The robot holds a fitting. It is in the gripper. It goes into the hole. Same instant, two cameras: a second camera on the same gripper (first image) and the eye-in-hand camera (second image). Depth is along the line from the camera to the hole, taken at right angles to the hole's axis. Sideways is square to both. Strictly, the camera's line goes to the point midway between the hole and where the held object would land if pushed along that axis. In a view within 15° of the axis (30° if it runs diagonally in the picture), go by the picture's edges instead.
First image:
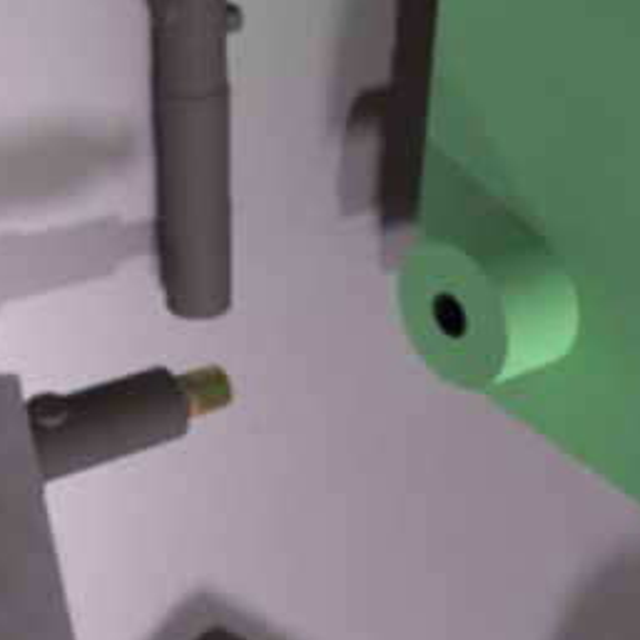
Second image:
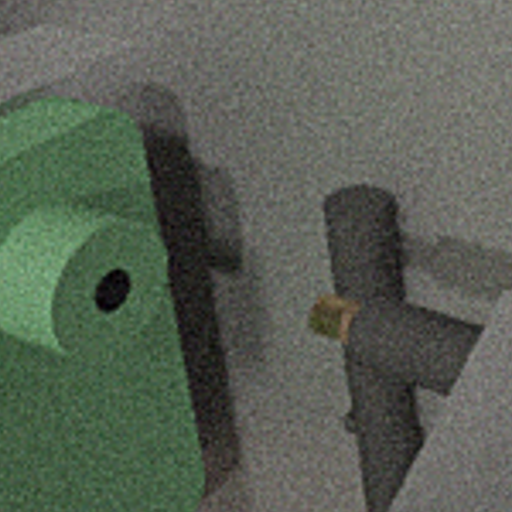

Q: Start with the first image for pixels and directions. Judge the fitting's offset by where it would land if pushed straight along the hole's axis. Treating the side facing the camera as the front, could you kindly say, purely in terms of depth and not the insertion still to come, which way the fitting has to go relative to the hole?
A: Toward the front
